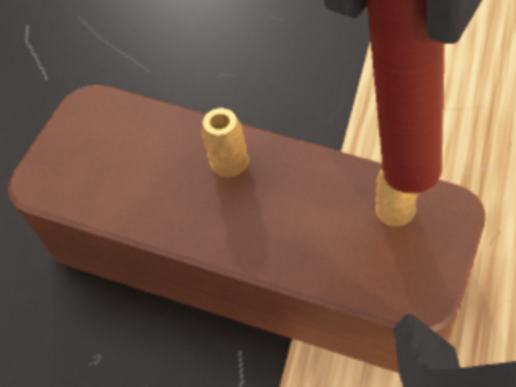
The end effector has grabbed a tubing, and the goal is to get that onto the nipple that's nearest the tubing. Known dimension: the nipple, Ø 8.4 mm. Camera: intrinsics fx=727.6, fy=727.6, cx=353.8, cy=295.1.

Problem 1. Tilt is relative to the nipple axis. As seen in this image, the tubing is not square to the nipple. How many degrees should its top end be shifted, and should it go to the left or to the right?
5 degrees, to the right
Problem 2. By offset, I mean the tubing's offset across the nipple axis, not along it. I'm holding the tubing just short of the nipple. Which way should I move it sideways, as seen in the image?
Left.
